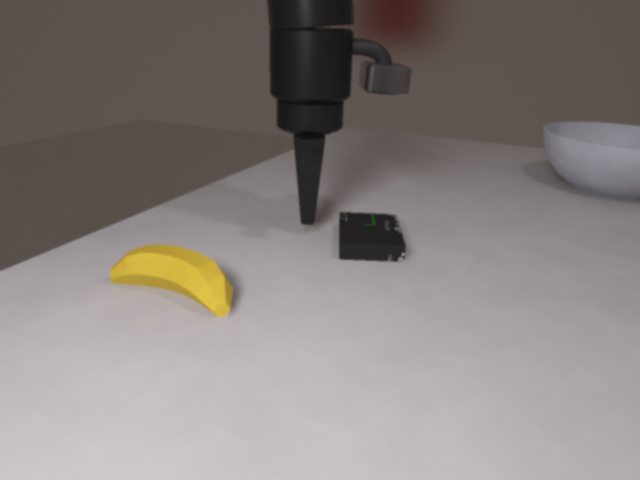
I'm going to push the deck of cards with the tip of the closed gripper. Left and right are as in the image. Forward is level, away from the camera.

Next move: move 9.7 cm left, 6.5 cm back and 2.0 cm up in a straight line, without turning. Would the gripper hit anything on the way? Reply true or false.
false
